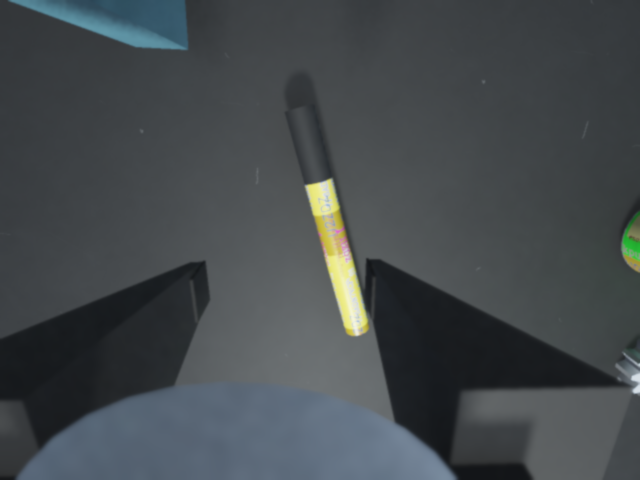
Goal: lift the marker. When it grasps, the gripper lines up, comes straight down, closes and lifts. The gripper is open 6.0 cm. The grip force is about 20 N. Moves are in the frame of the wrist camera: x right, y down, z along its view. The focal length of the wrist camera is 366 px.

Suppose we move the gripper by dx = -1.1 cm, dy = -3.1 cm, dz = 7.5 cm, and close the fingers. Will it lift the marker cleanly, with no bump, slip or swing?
No

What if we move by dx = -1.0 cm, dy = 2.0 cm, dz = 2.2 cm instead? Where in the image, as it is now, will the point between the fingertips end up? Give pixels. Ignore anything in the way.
(269, 319)

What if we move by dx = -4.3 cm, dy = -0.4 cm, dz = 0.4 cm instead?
(178, 268)

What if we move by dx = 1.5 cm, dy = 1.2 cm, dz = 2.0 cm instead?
(325, 301)

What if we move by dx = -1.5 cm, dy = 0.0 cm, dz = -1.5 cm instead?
(237, 283)

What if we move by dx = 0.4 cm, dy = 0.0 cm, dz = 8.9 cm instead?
(306, 264)

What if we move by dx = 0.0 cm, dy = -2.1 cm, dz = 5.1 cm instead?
(295, 227)

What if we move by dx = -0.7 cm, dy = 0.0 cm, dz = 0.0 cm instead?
(267, 279)

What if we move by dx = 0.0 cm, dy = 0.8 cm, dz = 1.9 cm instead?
(290, 292)
